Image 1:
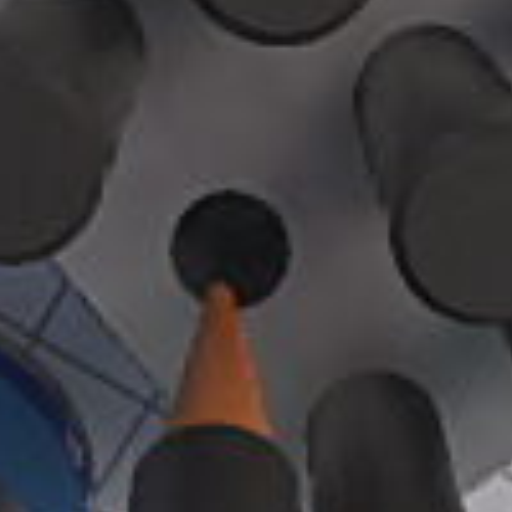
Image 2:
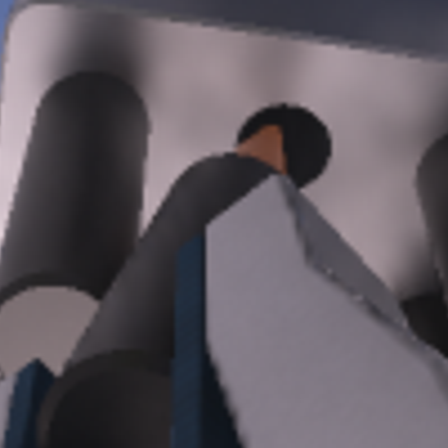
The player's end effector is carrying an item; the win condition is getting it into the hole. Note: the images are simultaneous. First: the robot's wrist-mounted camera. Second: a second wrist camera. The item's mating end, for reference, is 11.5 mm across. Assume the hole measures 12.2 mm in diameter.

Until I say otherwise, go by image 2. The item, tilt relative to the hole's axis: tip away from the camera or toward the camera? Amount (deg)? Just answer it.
away, 10°

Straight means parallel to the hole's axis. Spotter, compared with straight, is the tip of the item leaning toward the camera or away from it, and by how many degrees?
Away from the camera, 10°

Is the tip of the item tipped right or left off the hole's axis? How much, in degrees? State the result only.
right, 8°

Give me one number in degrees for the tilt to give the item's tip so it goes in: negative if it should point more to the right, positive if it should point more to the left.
+8°

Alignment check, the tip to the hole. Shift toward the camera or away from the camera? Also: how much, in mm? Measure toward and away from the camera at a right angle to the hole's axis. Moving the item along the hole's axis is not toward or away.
away, 3.5 mm

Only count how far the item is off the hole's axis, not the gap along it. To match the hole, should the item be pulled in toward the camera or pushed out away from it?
Pushed out

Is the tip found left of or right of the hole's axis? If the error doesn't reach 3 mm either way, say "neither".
neither

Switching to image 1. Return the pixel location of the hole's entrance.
[230, 251]

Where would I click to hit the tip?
[219, 294]

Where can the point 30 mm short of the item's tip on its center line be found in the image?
[215, 457]

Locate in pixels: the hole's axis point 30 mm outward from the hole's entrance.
[225, 338]

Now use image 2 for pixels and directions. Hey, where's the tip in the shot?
[271, 133]

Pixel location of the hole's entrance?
[283, 148]

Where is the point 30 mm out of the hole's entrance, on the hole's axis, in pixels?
[296, 260]

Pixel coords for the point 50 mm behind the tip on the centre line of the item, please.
[212, 268]

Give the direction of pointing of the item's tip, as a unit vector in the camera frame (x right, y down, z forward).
[0.11, -0.31, 0.95]

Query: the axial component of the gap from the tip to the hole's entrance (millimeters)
2.9 mm

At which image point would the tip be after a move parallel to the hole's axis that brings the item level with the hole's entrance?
[270, 124]

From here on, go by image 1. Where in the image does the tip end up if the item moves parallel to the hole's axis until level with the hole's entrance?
[220, 286]
